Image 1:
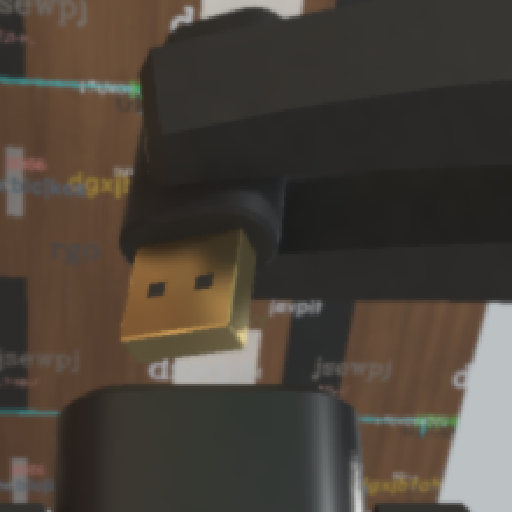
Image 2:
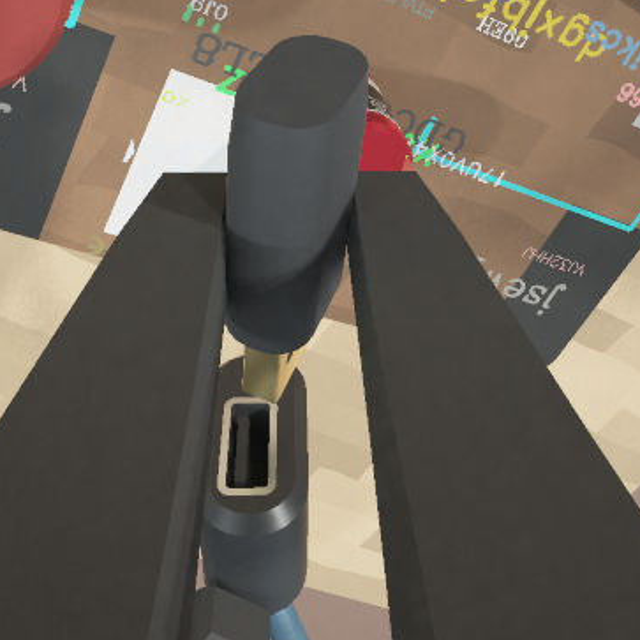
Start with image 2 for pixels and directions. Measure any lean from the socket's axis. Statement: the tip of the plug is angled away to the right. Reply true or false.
false
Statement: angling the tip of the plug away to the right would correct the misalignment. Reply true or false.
true
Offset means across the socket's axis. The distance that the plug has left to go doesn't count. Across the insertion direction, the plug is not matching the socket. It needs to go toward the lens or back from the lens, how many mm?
Toward the lens, 5.0 mm.
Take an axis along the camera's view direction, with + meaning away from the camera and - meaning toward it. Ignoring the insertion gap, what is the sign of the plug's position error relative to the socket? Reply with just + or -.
+
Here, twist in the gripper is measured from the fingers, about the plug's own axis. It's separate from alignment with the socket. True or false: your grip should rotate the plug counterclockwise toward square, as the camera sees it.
True
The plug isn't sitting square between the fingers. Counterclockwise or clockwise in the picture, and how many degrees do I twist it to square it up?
Counterclockwise, 24°
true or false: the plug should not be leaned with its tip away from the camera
true
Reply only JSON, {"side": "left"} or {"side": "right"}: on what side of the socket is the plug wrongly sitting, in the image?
{"side": "right"}
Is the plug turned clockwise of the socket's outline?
Yes.
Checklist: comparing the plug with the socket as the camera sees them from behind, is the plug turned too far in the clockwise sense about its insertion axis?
Yes
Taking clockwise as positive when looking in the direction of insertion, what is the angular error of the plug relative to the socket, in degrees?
23°
